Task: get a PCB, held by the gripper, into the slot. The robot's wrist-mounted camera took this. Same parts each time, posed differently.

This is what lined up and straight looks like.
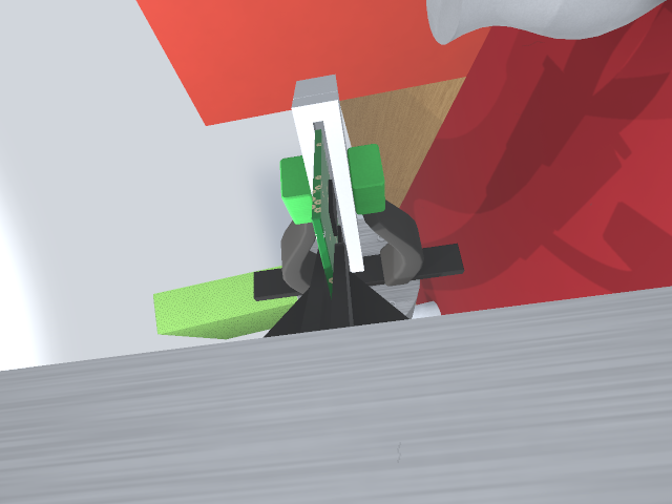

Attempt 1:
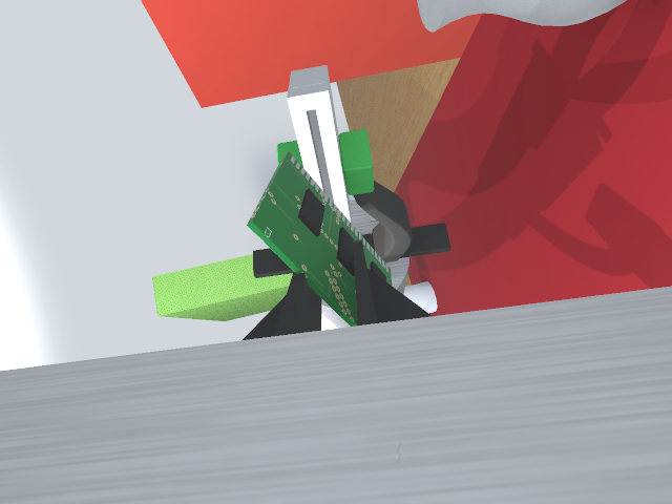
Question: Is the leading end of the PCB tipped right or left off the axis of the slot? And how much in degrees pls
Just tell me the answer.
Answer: 5 degrees right
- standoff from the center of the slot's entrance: 18 mm

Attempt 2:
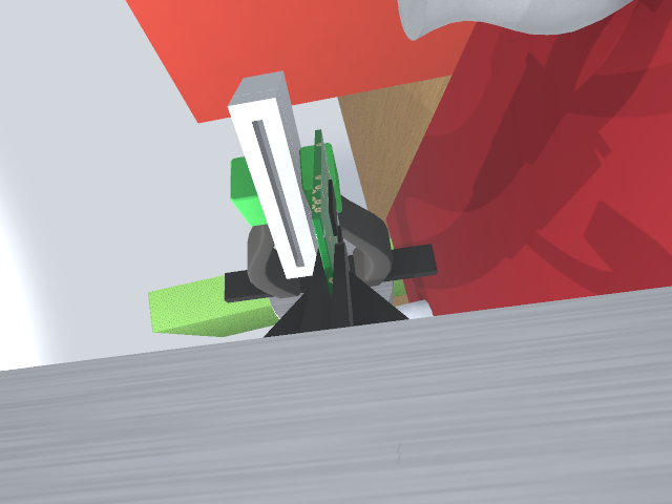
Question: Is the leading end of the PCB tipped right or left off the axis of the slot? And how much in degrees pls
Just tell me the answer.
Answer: 0 degrees
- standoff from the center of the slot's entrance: 0 mm

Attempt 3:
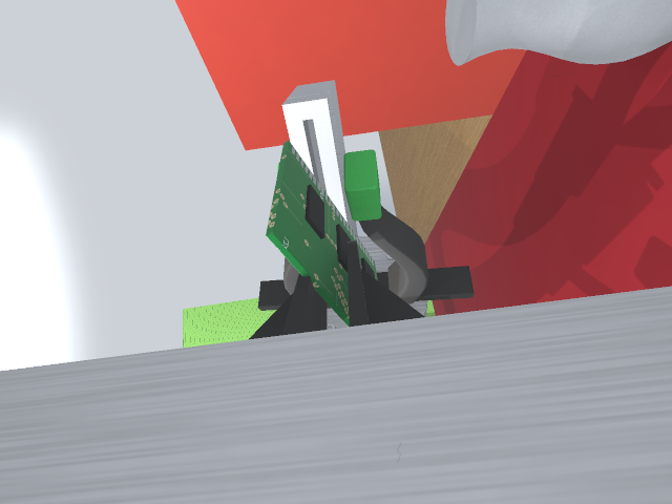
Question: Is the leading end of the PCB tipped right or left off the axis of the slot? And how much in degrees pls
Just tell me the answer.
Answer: 7 degrees left
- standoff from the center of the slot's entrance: 3 mm

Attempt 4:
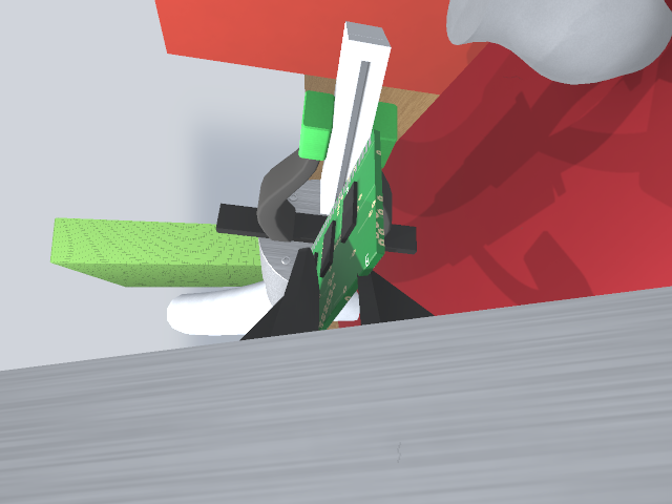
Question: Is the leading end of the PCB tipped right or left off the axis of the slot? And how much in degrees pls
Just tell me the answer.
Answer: 5 degrees right
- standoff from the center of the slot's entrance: 24 mm

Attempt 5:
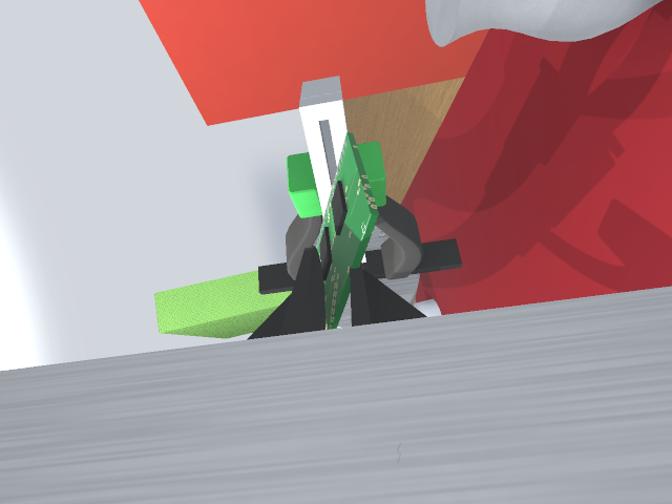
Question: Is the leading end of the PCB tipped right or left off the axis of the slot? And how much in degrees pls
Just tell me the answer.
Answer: 3 degrees left
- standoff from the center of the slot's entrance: 11 mm

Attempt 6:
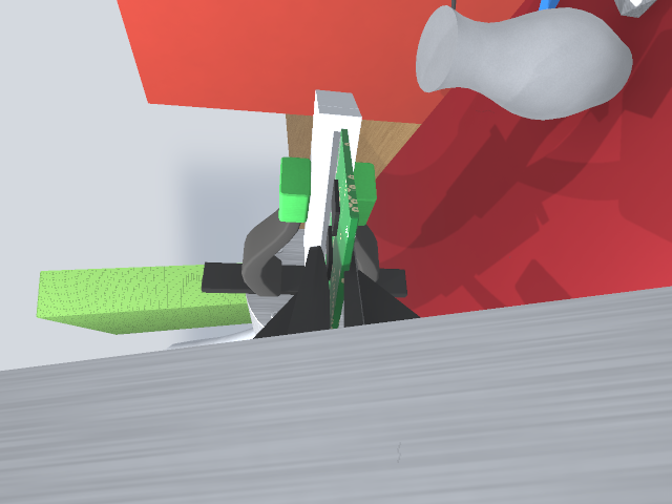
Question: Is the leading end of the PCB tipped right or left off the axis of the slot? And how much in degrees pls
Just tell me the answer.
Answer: 3 degrees right
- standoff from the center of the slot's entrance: 9 mm

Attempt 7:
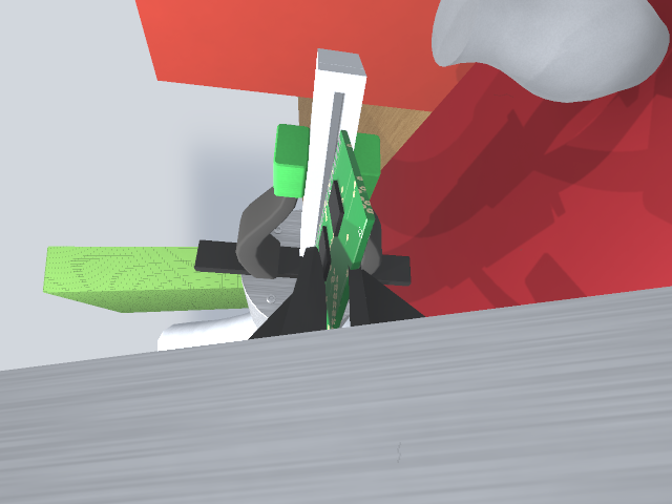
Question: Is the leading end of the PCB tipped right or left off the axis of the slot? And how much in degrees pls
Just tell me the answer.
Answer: 4 degrees left
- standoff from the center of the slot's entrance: 5 mm
